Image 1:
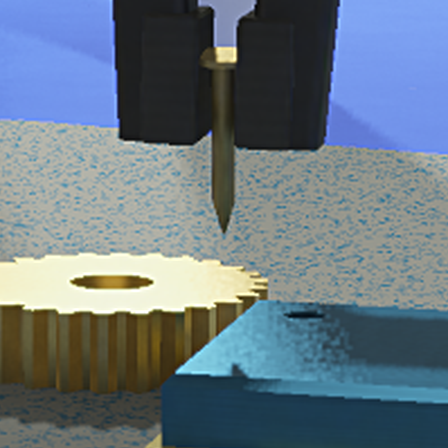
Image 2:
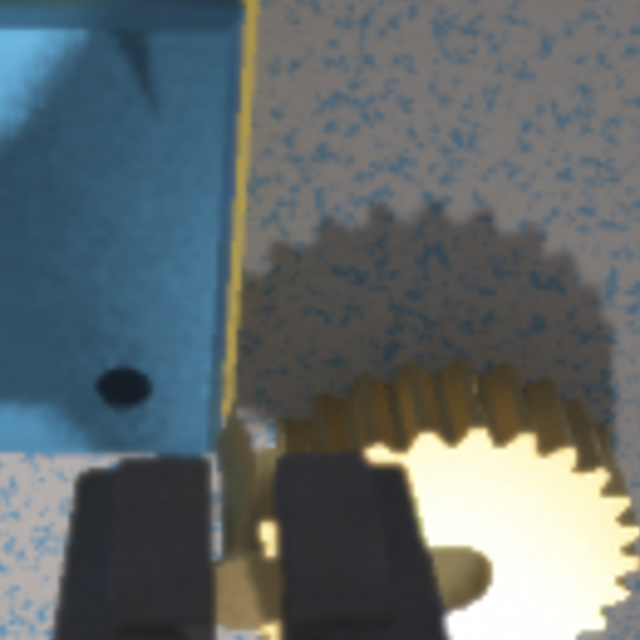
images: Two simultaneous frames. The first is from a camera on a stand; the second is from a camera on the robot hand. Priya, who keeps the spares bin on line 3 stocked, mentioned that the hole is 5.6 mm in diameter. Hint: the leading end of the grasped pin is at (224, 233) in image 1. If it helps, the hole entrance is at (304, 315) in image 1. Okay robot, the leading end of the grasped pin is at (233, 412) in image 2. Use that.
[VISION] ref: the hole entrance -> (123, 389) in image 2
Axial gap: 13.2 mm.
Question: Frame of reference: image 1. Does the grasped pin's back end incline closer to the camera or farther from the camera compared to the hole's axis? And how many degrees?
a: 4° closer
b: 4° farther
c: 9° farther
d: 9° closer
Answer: d

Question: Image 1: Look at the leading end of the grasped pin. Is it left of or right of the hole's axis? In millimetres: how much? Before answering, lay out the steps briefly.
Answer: Tip at (224, 233), hole at (304, 315)
Gap along the axis ≈ 13.2 mm
Pushed straight in, it lands at (223, 323)
Its miss has a component of 81.3 px left
Scale that way ≈ 6.88 px/mm
Offset = 81.3 / 6.88 = 11.8 mm
=> 11.8 mm left

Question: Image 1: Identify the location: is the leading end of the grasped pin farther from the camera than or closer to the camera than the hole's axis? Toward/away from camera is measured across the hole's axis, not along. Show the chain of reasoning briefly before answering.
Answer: Image 1: tip at (224, 233), hole at (304, 315)
Image 2: tip at (233, 412), hole at (123, 389)
Let g be the gap along the axis, d the offset away from image 1's camera, and s the offset to the right in image 1
s ≈ -11.8 mm
In image 1 it looks 11.6 mm out along the axis: 0.98 g + 0.21 d = 11.6
In image 2 it looks 2.2 mm out along the axis: 0.66 g + 0.73 d + 0.16 s = 2.2
Solving: g = 13.2 mm, d = -6.3 mm
=> closer
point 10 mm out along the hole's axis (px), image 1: (305, 248)
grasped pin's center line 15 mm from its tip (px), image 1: (223, 134)
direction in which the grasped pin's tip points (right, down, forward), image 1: [0.00, 0.93, 0.37]
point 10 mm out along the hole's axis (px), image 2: (123, 455)
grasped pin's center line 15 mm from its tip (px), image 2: (239, 507)
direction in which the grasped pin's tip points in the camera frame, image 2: [0.01, -0.51, 0.86]
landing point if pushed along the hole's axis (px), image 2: (225, 323)

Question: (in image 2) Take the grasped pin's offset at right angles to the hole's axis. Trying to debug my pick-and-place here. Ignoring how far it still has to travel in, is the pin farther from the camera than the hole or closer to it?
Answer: Closer

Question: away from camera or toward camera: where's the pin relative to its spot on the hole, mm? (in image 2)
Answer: toward camera, 8.2 mm
